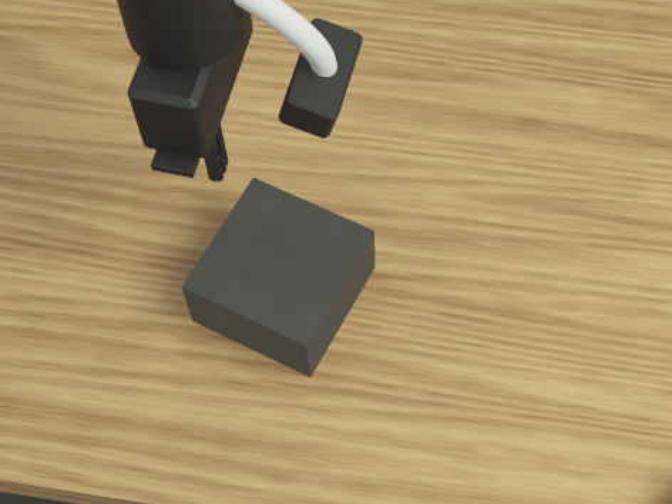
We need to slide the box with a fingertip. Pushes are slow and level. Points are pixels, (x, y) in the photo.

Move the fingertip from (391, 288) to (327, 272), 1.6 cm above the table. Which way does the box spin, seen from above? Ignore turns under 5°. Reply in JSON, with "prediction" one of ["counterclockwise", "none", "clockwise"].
{"prediction": "counterclockwise"}

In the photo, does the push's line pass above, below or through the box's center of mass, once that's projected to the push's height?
Above it

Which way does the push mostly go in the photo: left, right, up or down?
left
